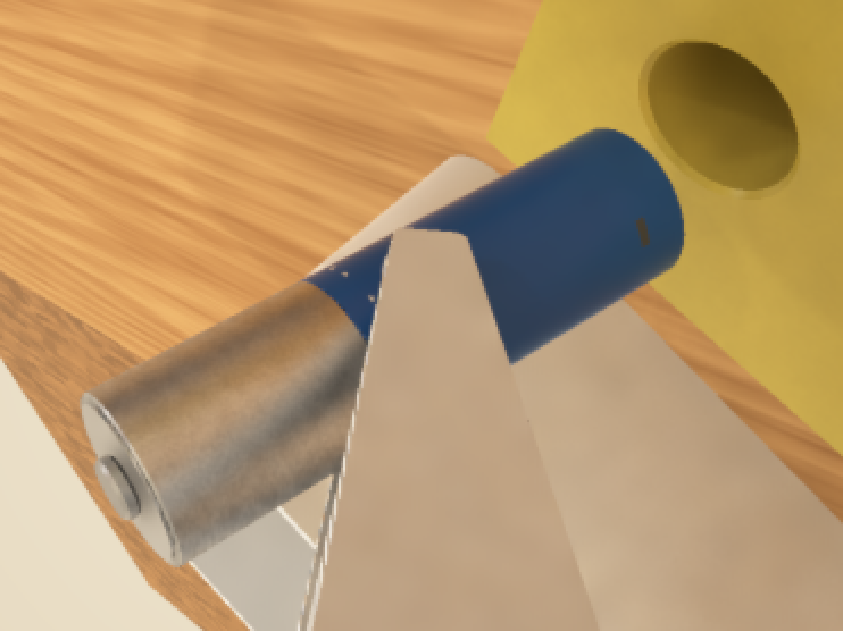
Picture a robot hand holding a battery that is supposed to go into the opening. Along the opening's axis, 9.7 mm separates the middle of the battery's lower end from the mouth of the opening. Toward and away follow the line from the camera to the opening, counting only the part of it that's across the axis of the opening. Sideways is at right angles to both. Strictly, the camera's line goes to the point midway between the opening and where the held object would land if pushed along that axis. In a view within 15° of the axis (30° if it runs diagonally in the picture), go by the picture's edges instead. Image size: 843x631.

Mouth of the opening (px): (715, 121)
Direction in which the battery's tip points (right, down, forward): [0.79, -0.43, 0.43]
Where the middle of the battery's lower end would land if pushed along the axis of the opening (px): (690, 141)

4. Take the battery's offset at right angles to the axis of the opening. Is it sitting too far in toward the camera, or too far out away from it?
Too far out away from it

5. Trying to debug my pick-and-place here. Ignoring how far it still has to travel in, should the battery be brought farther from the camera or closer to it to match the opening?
Closer
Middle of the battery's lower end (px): (628, 200)

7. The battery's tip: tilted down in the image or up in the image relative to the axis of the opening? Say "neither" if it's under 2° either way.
Down

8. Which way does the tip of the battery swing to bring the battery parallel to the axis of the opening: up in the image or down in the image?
Up
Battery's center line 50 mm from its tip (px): (125, 483)
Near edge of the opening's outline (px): (761, 78)
